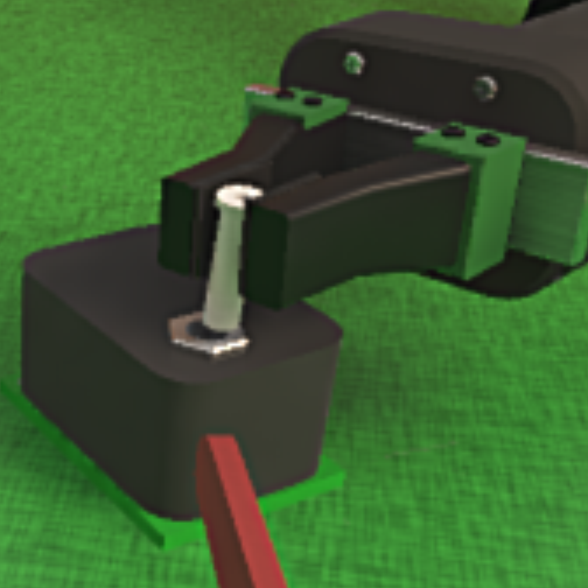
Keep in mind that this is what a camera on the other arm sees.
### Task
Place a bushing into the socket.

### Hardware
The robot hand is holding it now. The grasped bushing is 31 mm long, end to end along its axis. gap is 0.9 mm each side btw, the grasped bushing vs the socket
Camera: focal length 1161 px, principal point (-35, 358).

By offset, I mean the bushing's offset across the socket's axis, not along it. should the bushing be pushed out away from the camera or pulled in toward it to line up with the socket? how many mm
pulled in toward the camera, 4 mm

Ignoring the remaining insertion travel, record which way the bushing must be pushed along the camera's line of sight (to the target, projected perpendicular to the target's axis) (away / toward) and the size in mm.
Toward, 4 mm

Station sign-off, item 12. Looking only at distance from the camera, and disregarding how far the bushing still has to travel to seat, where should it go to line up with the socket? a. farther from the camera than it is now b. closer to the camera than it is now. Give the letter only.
b

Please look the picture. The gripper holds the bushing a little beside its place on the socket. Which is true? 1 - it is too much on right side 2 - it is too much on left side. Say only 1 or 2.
1

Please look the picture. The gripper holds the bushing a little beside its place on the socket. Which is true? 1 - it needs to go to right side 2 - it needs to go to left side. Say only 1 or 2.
2

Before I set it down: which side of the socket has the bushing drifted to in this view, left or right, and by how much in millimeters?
Right, 3 millimeters

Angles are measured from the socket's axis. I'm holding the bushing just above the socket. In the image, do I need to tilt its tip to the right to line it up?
Yes

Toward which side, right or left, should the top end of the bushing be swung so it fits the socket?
left
